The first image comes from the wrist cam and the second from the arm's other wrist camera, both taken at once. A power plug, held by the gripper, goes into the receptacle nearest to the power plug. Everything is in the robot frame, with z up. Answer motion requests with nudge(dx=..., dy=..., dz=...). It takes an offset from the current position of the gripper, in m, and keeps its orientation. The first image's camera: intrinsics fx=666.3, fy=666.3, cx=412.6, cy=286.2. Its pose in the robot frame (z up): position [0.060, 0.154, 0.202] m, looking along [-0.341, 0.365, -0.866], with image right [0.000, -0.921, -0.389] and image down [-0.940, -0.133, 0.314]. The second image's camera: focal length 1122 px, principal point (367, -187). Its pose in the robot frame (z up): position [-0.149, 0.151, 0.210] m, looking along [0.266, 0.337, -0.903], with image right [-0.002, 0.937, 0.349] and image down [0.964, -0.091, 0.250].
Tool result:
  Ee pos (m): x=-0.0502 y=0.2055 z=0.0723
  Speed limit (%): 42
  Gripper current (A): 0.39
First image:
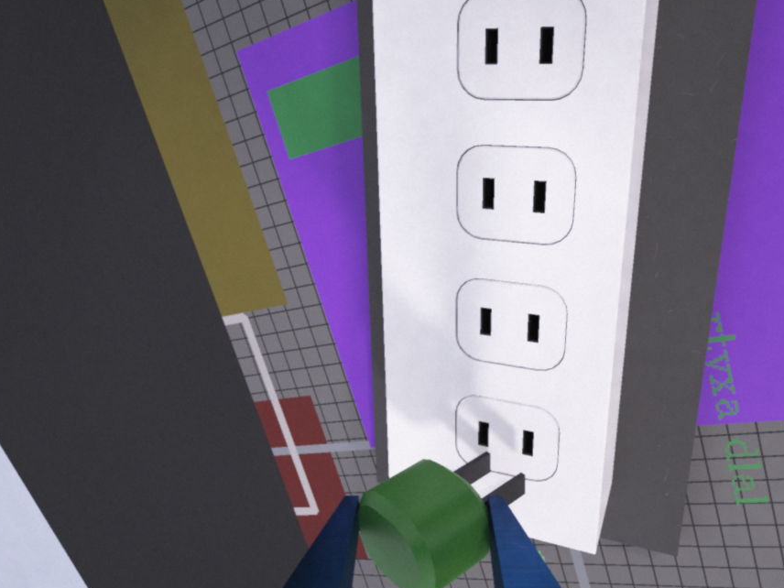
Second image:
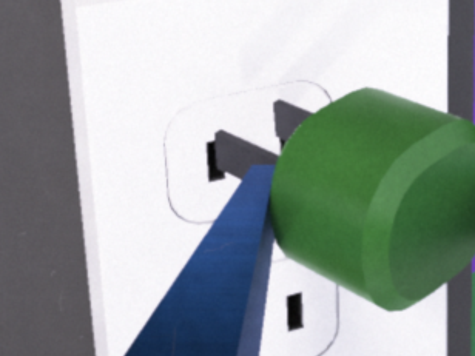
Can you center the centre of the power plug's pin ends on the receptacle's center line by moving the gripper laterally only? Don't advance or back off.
nudge(dx=0.0071, dy=0.0019, dz=0.0000)

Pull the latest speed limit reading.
42%

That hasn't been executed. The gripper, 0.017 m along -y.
nudge(dx=0.0000, dy=-0.0170, dz=0.0000)
